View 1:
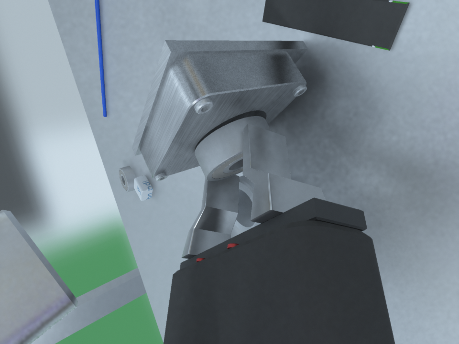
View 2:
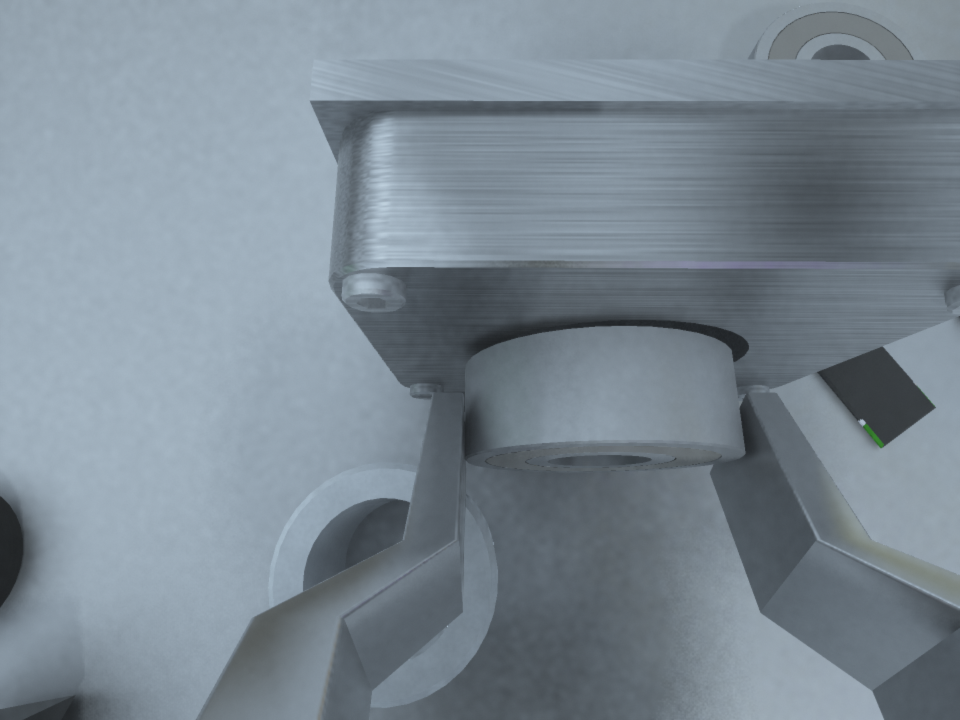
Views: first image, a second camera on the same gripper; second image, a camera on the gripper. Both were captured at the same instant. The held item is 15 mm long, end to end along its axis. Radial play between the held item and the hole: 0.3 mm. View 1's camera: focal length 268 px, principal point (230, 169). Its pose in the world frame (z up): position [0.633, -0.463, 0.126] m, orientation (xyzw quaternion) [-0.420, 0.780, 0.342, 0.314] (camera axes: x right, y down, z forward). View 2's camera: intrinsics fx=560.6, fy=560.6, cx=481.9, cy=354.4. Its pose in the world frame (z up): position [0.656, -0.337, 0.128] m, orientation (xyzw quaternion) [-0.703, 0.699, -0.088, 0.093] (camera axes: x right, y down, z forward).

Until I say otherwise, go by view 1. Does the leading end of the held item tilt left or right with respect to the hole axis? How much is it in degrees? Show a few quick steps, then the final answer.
Leading end at (230, 138)
10 mm back along its center line: (238, 154)
If it were straight, that would be at (239, 154)
The difference has a component of 0.4 px left
At about 1.87 px/mm, that's 0.4 / 1.87 = 0.2 mm
Its tail end leans asin(0.2 / 10) = 1° that way, so its leading end points right
=> Right, 1 deg

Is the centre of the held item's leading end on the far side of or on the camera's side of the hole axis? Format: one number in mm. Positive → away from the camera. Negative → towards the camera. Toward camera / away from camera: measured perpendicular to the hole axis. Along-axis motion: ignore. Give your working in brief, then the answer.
View 1: leading end at (230, 138), hole at (231, 134)
View 2: leading end at (593, 369), hole at (607, 360)
Let g be the gap along the axis, d the offset away from view 1's camera, and s the offset to the right in view 1
s ≈ -1.5 mm
In view 1 it looks 2.0 mm out along the axis: 0.95 g + 0.31 d = 2.0
In view 2 it looks -2.3 mm across the axis (right is positive): -0.9 d + 0.45 s = -2.3
Solving: g = 1.5 mm, d = 1.8 mm
=> 1.8

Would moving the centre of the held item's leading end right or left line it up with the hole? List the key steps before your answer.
Leading end at (230, 138), hole at (231, 134)
Gap along the axis ≈ 1.5 mm
Pushed straight in, it lands at (229, 136)
Its miss has a component of 2.7 px left
Scale that way ≈ 1.85 px/mm
Offset = 2.7 / 1.85 = 1.5 mm
=> Right

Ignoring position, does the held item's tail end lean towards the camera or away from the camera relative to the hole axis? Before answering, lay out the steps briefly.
If it were straight, the held item would be seen about 73° from end-on
It's seen about 71° from end-on
Its tail end leans 73 - 71 = 2° towards the camera, so its leading end points away from the camera
=> Towards
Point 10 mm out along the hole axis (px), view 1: (239, 150)
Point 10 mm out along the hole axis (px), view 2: (610, 420)
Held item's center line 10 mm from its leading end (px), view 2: (596, 429)
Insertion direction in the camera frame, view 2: [0.01, -0.97, 0.25]
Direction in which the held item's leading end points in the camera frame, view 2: [0.00, -0.96, 0.29]
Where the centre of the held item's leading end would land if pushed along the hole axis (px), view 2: (592, 360)

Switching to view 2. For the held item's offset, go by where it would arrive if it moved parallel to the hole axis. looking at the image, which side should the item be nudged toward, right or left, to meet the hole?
right

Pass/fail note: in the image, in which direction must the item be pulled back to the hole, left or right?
Right
